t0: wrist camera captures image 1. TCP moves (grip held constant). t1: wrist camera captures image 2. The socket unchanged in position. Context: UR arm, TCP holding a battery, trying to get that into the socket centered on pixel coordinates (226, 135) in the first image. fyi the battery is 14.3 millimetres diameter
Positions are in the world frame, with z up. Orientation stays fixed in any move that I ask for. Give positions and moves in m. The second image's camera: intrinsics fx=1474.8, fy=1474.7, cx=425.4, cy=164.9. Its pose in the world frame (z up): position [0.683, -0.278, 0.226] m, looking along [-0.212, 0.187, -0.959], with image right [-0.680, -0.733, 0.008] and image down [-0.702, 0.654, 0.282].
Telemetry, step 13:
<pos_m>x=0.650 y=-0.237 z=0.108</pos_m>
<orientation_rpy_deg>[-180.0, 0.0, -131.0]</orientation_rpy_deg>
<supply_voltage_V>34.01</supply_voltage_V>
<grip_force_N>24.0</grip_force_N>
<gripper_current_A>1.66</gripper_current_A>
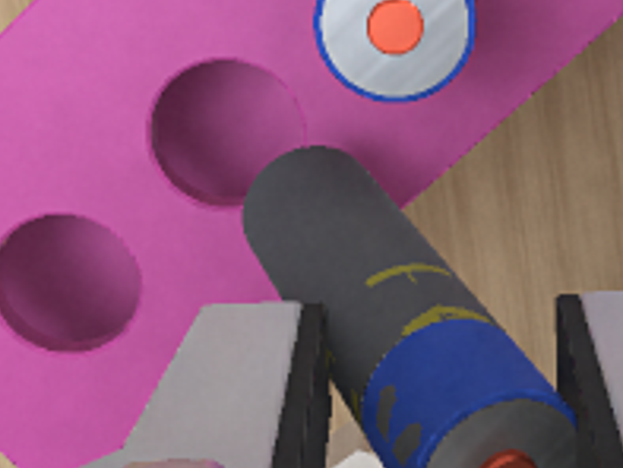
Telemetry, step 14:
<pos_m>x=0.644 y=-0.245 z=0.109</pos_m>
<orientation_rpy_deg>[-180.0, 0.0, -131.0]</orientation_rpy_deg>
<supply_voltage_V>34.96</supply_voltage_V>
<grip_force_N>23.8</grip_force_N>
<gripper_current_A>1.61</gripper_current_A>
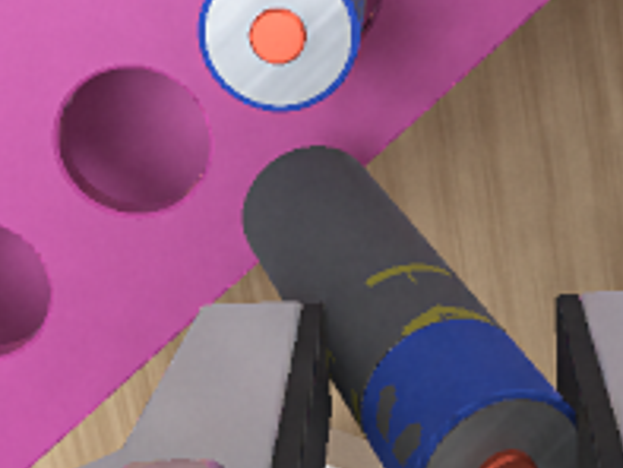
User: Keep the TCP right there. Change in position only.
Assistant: x=0.000 y=0.000 z=0.000

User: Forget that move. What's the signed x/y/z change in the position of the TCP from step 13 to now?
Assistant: x=-0.006 y=-0.008 z=0.001
